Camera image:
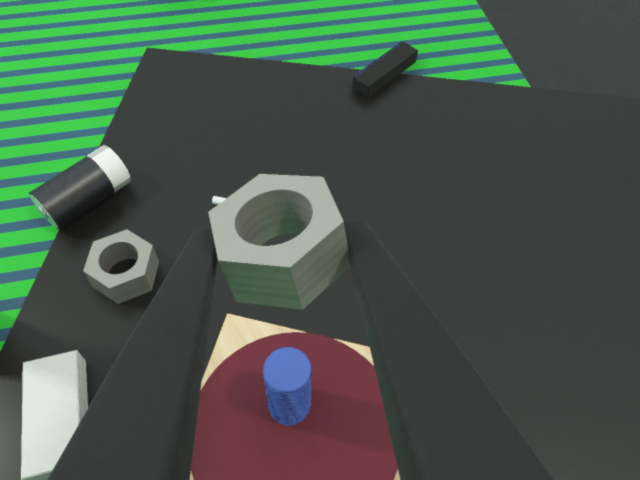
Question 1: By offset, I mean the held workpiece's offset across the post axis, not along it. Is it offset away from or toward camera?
Toward
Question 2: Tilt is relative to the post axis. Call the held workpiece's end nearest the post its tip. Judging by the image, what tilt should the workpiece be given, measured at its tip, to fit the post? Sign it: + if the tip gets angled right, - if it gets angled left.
-10°
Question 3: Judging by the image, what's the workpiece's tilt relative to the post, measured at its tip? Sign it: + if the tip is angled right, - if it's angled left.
10°
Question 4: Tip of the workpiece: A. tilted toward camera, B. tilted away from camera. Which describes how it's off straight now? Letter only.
A
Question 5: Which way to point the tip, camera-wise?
Away from the camera.
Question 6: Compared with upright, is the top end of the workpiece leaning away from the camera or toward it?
away
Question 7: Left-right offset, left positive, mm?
-1.7 mm
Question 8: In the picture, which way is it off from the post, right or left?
right
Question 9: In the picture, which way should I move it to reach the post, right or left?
left
